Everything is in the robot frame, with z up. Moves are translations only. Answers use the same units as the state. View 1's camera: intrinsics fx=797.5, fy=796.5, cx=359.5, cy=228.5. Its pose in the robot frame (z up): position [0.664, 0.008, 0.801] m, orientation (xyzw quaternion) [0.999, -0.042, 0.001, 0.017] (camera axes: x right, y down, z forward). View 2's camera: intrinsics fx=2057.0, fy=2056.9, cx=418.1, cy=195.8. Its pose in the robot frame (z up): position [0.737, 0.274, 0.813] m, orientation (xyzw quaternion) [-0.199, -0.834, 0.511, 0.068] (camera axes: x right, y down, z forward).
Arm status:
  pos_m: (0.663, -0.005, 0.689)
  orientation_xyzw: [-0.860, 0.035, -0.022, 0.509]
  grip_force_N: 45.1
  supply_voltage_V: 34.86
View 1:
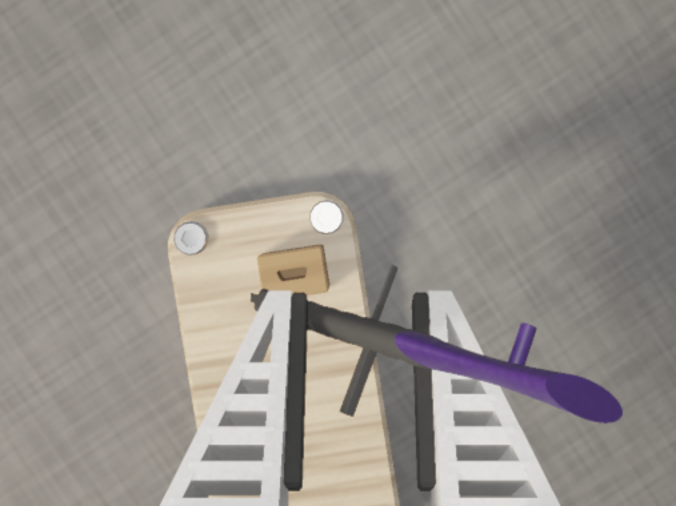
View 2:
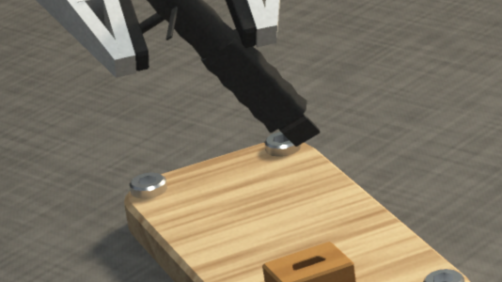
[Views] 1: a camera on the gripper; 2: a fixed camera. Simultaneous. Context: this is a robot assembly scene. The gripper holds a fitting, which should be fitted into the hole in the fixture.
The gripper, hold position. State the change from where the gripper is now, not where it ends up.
(0.000, 0.000, 0.000)

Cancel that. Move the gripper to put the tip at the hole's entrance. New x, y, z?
(0.667, -0.003, 0.668)

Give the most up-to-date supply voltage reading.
34.86 V
